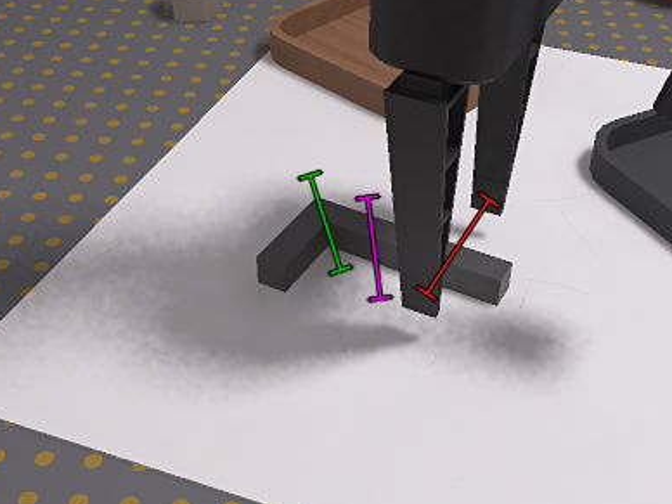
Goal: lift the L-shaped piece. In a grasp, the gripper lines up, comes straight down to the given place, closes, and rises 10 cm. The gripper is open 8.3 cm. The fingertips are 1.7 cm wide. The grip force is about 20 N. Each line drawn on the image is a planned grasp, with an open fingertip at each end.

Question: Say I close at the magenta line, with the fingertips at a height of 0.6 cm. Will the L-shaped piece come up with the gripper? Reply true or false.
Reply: true
